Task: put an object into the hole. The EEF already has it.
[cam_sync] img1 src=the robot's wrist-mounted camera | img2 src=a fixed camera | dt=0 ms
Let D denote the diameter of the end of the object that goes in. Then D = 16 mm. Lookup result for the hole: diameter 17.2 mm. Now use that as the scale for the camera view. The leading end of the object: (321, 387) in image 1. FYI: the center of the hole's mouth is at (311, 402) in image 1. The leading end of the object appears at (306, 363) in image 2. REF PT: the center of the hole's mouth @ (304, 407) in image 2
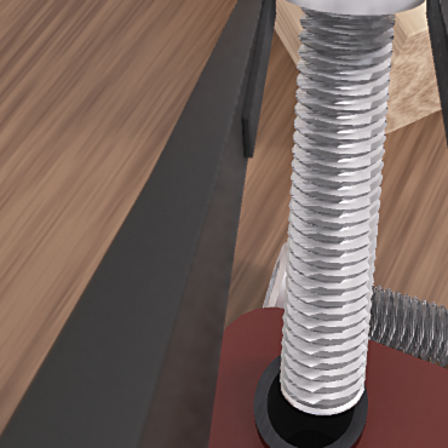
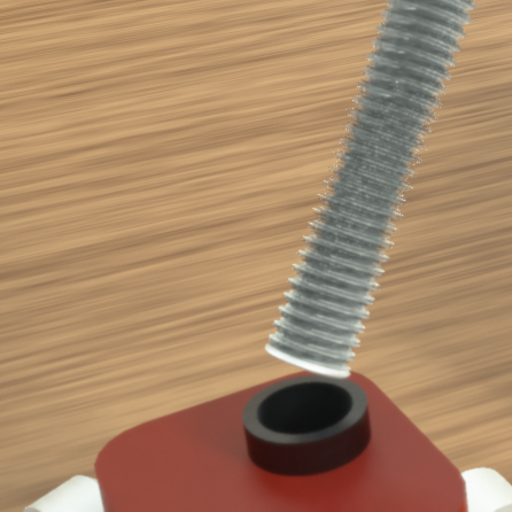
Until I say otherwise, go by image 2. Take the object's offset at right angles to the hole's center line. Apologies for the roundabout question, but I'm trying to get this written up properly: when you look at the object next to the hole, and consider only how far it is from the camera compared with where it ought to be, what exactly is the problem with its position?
It's too close to the camera

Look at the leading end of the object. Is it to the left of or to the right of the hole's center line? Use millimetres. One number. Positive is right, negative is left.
1

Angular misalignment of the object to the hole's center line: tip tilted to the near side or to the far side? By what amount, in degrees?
21 deg to the near side

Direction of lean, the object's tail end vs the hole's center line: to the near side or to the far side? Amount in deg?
21 deg to the far side

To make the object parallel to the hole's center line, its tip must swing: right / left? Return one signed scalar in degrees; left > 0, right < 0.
-27

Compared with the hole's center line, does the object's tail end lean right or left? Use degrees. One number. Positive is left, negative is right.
-27
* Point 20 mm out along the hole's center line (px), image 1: (311, 370)
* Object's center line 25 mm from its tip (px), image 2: (353, 228)
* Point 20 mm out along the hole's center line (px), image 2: (290, 308)
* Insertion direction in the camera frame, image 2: [0.08, 0.91, 0.40]
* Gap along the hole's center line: 10 mm
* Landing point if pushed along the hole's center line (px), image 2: (312, 410)
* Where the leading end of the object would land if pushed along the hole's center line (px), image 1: (321, 401)
